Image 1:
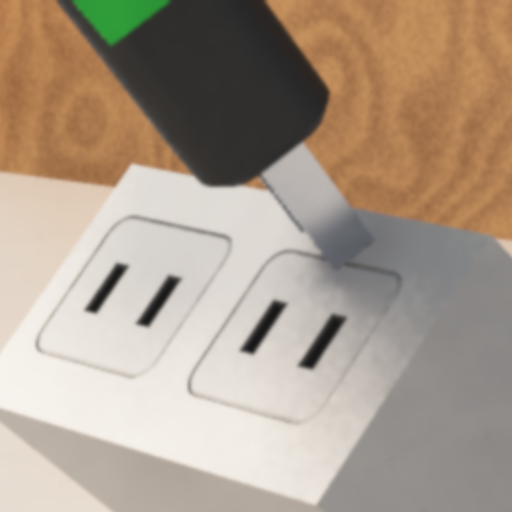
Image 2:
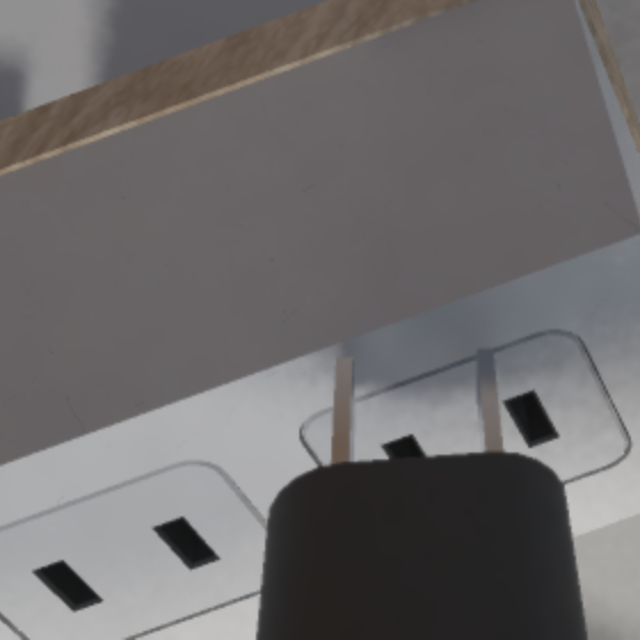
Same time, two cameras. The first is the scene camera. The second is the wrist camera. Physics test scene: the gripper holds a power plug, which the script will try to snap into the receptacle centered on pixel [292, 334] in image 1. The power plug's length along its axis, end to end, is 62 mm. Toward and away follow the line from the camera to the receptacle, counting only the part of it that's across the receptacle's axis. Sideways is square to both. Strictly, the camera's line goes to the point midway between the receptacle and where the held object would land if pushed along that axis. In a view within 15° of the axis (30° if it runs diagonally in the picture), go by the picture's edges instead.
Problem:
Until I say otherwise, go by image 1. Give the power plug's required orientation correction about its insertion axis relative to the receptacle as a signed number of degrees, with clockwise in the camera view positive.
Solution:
-21°
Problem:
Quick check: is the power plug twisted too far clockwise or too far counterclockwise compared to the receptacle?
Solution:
clockwise
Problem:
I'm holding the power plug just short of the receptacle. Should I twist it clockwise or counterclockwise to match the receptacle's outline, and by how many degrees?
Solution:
Counterclockwise, 21 degrees.
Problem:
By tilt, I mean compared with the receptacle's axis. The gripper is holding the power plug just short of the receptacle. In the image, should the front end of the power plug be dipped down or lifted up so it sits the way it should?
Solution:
up
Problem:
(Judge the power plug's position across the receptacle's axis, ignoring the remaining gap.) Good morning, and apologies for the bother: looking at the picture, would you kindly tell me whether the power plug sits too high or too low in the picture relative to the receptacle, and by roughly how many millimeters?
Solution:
Too high, by 12.9 mm
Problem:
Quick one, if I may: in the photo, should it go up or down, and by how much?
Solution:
Down, 12.9 mm
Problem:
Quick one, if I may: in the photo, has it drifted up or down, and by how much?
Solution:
Up, 12.9 mm
